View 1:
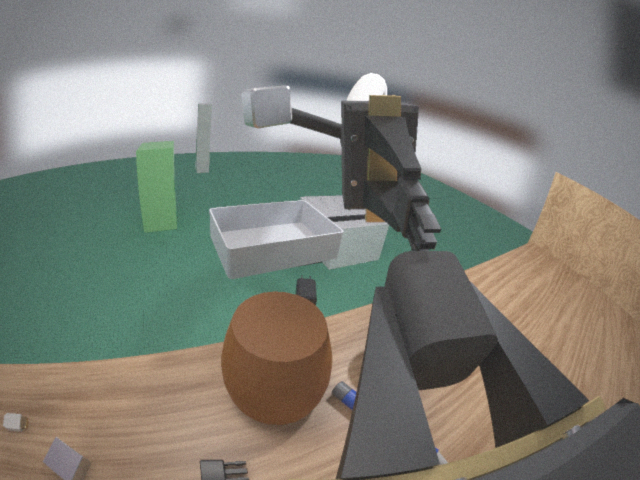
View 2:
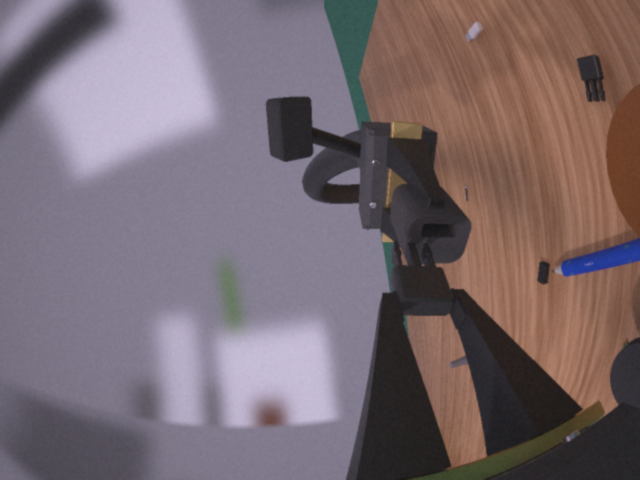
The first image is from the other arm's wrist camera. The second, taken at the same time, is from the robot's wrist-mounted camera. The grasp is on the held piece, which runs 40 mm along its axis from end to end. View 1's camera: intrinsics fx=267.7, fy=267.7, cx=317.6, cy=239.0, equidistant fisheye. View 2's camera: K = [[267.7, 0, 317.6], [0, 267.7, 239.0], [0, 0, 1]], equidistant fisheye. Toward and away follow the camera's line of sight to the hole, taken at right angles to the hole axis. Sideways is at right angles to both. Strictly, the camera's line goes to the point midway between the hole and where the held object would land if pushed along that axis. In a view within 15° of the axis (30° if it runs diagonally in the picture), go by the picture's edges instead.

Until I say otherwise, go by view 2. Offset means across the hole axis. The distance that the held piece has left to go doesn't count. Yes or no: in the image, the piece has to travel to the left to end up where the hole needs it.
No
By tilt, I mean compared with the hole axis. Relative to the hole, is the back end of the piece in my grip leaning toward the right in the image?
No
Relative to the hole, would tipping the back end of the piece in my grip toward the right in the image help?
Yes
